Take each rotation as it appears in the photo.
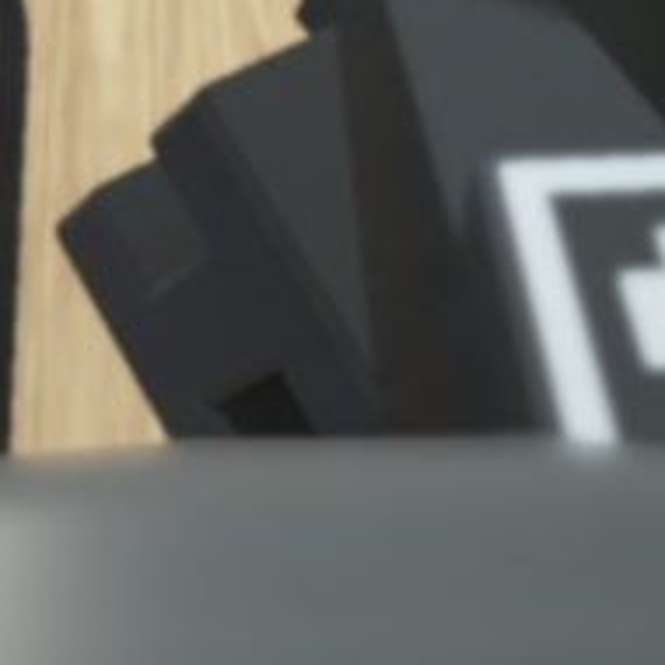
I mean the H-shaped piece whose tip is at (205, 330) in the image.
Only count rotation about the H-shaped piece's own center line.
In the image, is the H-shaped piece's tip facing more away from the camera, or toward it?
toward
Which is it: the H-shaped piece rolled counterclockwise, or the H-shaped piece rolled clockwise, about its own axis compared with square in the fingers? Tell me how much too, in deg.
27° clockwise
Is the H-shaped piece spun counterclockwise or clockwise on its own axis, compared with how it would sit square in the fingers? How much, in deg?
27° clockwise
